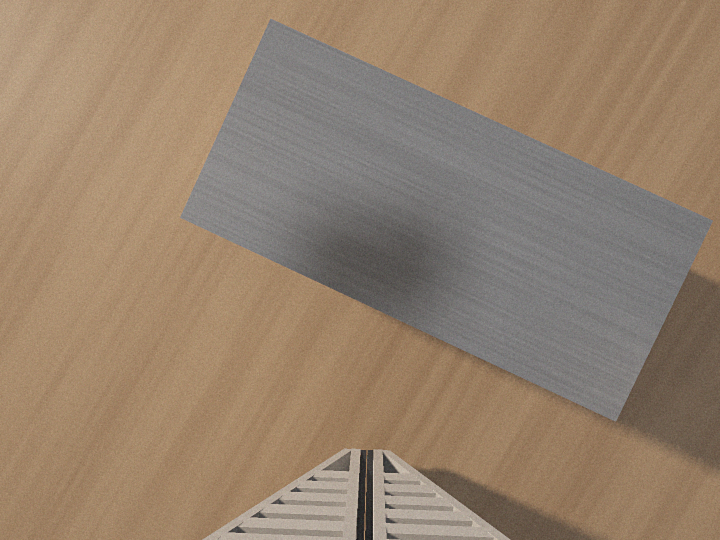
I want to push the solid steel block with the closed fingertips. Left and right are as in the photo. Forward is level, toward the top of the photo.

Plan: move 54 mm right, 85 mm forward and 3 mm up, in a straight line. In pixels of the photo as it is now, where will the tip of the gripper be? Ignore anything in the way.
(617, 84)

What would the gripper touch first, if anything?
The solid steel block

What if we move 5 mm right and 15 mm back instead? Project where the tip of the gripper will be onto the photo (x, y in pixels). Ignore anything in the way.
(390, 535)
